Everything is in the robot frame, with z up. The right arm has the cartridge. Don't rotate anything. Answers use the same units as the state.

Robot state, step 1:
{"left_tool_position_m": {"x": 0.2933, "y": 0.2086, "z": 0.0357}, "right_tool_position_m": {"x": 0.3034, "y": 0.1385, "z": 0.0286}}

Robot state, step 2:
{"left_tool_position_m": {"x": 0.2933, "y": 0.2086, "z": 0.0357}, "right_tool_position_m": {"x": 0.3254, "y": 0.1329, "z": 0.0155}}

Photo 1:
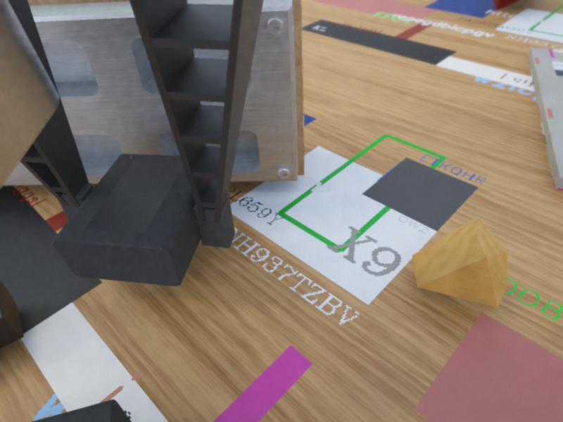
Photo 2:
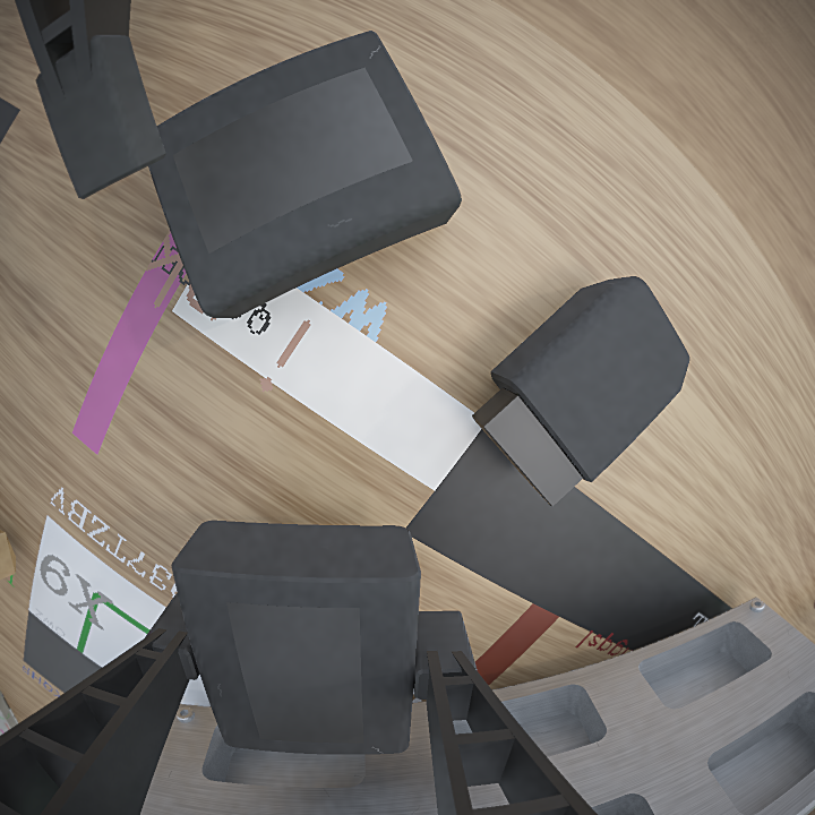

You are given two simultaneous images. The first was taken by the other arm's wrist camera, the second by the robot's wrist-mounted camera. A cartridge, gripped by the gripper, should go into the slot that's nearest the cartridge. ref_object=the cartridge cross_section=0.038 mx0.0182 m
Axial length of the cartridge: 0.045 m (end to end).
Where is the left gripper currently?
{"x": 0.2933, "y": 0.2086, "z": 0.0357}
